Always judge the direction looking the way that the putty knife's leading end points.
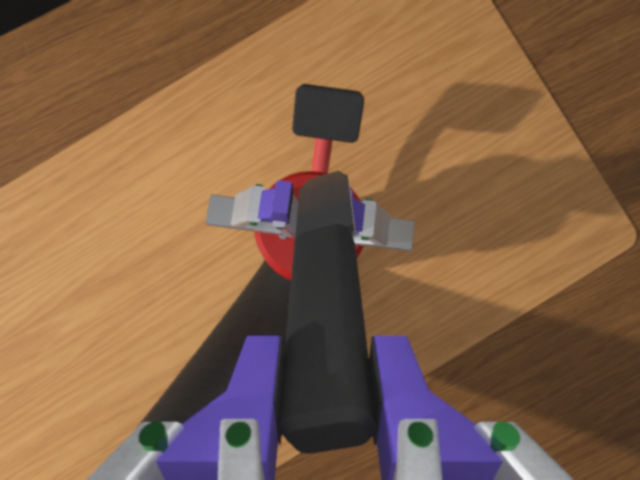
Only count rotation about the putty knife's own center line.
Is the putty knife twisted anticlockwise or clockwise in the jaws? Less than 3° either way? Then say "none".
anticlockwise
